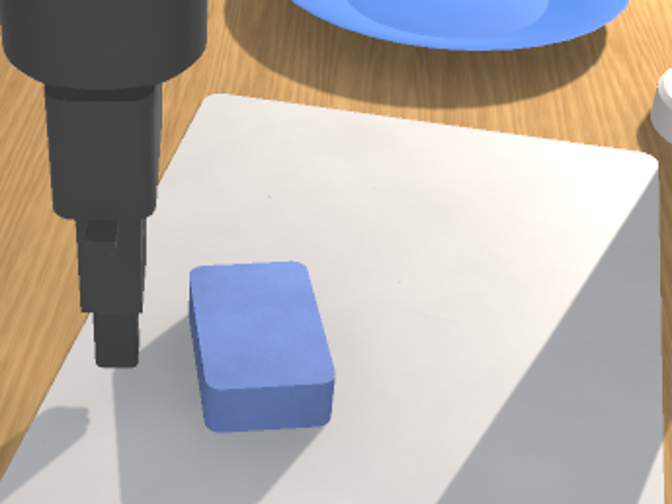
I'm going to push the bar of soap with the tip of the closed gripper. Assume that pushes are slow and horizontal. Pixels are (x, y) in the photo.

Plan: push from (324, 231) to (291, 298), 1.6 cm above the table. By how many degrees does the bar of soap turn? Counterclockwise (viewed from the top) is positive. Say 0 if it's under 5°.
0
